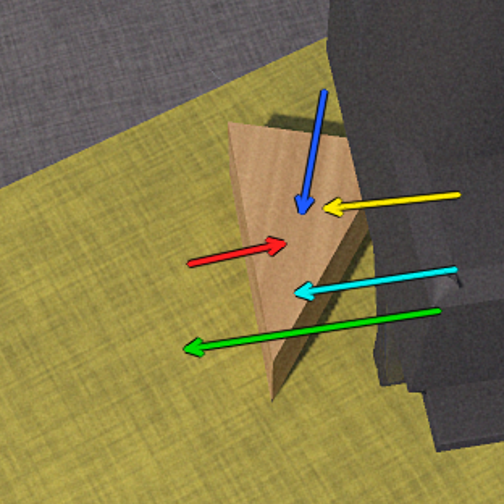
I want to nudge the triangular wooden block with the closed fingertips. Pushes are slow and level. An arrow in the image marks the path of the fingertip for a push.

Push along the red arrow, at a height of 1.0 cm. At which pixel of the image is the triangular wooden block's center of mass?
[297, 230]

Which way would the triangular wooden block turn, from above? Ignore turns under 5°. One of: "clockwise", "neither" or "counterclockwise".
neither
